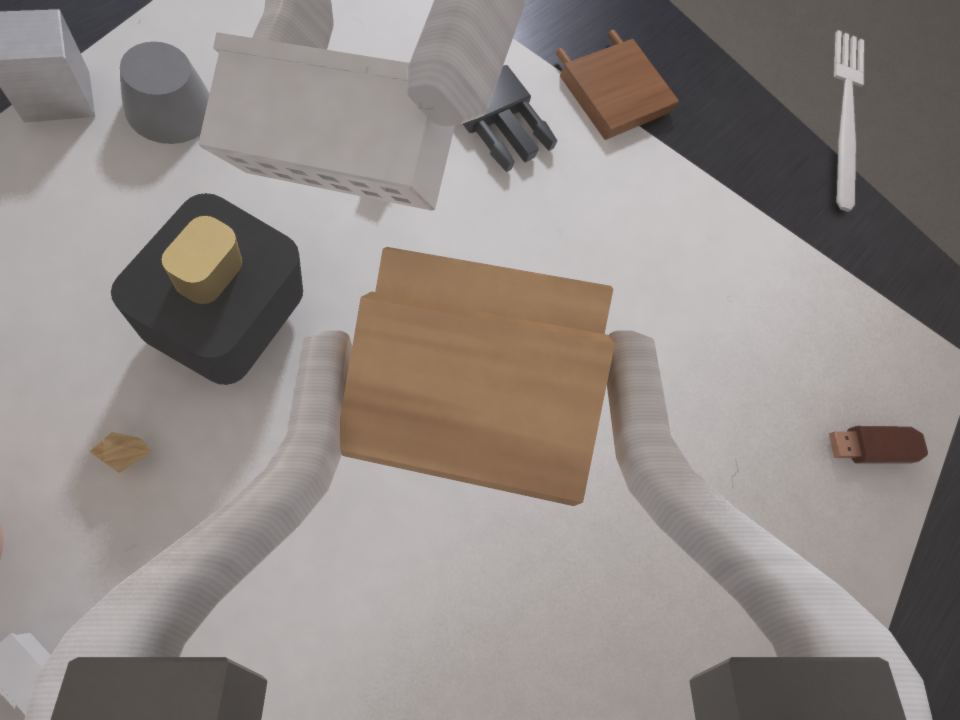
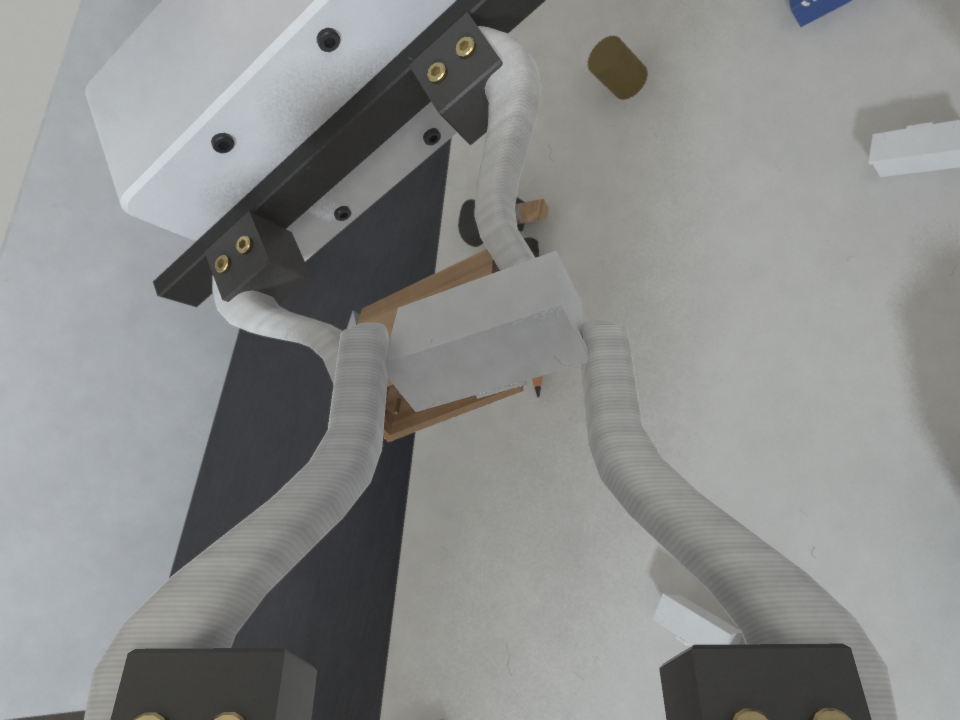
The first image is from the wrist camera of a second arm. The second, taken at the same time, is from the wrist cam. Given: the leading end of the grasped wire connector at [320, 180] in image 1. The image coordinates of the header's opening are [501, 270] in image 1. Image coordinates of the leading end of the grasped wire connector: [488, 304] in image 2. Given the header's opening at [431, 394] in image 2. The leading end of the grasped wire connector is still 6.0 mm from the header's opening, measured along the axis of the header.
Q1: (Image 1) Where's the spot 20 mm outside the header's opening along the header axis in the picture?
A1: [526, 137]
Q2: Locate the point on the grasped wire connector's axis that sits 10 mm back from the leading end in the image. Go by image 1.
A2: [337, 103]
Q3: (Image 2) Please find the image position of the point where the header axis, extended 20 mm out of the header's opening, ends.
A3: [418, 472]
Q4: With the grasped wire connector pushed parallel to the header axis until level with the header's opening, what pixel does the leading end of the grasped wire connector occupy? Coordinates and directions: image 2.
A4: [490, 283]
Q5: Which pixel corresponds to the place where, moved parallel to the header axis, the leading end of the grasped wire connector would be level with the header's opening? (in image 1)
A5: [312, 227]
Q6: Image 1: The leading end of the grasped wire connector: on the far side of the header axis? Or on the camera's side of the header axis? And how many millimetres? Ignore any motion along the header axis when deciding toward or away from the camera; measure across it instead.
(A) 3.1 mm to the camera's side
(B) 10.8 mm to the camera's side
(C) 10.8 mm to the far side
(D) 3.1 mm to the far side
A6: B
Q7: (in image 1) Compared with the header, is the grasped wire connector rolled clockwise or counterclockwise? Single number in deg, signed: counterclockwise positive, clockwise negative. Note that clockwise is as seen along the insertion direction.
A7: -4
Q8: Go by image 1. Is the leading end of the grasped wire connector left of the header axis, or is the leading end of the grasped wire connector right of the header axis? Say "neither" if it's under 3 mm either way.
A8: left
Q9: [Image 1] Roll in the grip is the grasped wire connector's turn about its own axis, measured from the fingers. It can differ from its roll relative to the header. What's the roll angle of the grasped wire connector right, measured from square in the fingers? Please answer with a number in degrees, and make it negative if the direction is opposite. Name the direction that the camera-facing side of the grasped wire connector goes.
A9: +26
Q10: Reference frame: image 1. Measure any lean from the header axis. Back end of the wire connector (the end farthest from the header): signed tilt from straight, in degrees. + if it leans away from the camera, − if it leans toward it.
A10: 2°
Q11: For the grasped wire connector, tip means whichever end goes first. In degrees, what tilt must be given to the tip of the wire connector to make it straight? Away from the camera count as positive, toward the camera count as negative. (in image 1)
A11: +2°
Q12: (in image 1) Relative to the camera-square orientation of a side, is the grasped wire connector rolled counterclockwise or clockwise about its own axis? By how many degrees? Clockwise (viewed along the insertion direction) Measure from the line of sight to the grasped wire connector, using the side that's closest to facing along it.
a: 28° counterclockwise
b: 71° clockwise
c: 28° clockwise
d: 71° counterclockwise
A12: c
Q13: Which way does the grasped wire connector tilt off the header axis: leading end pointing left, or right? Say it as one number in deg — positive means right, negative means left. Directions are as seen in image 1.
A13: -3
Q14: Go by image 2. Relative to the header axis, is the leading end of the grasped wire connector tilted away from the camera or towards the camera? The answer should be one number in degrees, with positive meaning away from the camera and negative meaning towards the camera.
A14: -4
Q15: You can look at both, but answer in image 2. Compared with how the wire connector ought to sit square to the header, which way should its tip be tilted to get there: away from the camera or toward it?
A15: Away from the camera
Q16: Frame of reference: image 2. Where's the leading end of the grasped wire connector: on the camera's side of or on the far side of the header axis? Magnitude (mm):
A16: 27.7 mm to the camera's side
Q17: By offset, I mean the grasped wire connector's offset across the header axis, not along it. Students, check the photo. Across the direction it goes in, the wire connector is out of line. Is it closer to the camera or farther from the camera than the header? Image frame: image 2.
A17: Closer
